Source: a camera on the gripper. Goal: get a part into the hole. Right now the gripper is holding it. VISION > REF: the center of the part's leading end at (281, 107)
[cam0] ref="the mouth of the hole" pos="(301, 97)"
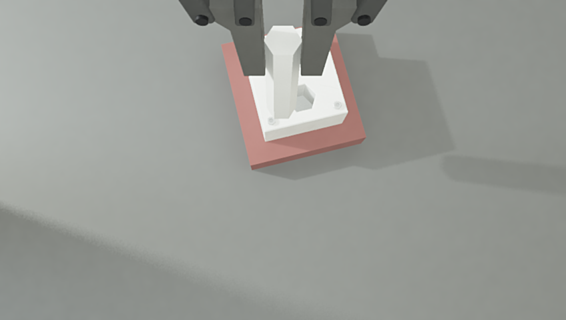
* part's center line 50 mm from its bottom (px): (282, 58)
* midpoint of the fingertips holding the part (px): (283, 62)
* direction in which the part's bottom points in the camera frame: [-0.02, 0.33, 0.95]
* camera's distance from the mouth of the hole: 26.8 cm
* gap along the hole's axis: 19.7 mm
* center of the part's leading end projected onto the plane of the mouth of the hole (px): (280, 117)
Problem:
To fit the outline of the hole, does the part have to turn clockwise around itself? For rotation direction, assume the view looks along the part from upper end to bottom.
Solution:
no
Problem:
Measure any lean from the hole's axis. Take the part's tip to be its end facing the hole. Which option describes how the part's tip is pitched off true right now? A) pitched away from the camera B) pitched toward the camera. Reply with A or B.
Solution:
B
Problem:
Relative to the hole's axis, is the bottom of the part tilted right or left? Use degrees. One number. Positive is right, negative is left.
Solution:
+1
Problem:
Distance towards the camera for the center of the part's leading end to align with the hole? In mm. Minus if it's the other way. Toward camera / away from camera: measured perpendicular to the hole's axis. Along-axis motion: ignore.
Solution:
-14.2
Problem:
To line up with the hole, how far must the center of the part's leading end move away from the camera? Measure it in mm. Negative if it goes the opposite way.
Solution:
+14.2
